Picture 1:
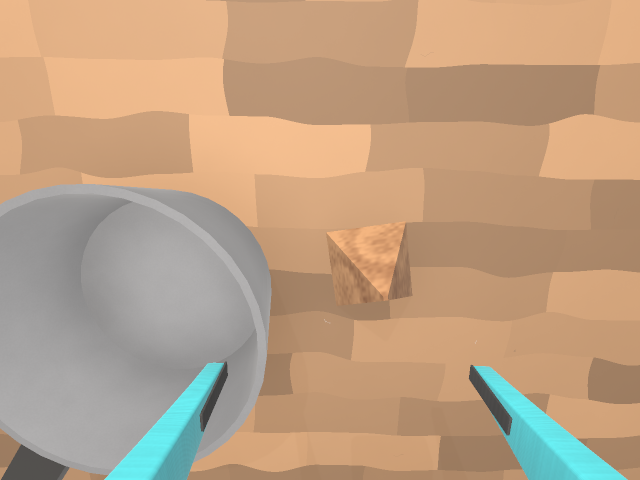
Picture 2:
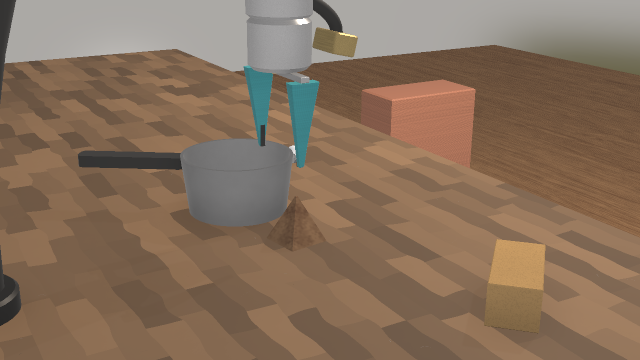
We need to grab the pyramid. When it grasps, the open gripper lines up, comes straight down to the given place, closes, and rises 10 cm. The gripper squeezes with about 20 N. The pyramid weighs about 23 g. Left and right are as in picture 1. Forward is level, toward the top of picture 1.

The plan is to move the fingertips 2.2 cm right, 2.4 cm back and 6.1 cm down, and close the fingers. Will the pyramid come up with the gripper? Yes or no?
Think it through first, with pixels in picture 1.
Open fingertips: [302, 339] and [456, 341]
Their height above the table: 3.1 cm
Way in: clear.
Between the pads: nothing. They close 1.9 cm to the side of it.
Answer: No

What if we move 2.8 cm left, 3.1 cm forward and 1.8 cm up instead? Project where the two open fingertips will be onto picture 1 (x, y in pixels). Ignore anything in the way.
[96, 305] and [405, 309]

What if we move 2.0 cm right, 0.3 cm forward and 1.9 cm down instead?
[292, 332] and [501, 335]

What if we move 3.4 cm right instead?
[326, 368] and [568, 371]

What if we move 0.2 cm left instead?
[222, 368] and [464, 371]
